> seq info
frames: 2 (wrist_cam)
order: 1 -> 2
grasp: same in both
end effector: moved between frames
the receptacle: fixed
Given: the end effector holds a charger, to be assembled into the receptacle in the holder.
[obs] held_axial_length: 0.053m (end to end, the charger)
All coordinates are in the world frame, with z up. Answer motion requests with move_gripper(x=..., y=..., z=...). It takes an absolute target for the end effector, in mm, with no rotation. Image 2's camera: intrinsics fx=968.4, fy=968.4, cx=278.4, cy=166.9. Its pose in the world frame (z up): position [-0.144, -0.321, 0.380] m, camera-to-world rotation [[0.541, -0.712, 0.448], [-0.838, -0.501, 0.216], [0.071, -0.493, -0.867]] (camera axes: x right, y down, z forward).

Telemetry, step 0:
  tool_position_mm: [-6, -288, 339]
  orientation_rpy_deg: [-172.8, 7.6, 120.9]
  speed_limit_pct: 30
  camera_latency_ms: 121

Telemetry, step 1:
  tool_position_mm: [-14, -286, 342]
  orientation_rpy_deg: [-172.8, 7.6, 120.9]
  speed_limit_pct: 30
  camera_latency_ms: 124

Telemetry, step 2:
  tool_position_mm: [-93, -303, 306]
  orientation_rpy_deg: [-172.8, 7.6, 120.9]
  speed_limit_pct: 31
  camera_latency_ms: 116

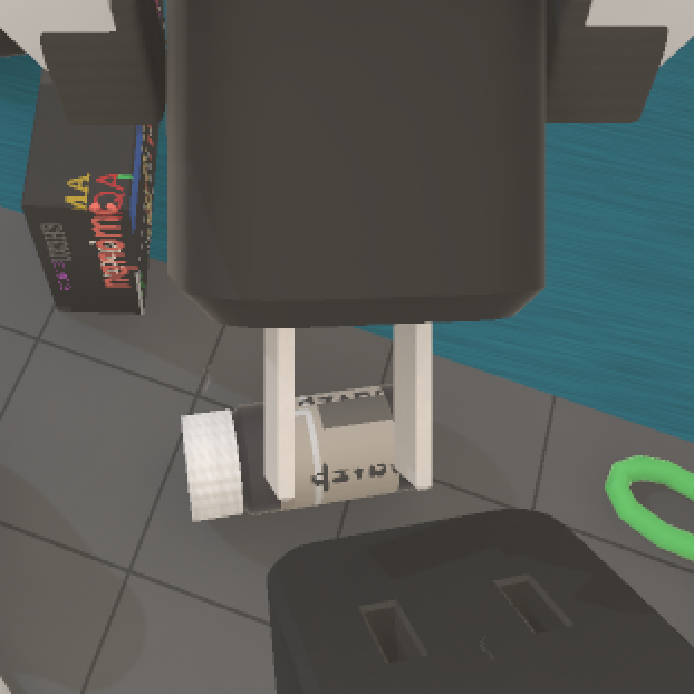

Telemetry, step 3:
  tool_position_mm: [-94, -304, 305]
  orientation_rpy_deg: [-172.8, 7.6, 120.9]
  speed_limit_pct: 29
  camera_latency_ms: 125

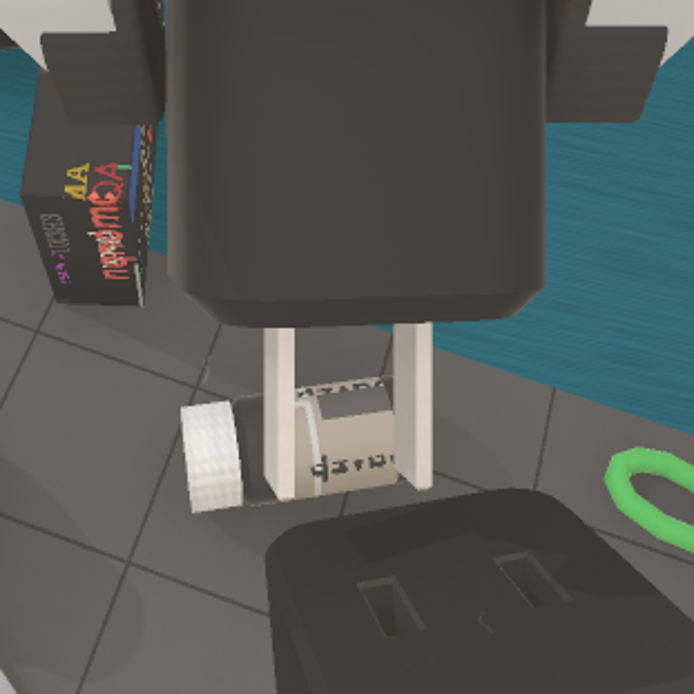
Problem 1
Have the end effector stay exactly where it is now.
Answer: move_gripper(x=-94, y=-304, z=305)
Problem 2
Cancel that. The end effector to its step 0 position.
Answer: move_gripper(x=-6, y=-288, z=339)
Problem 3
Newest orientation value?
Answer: [-172.8, 7.6, 120.9]
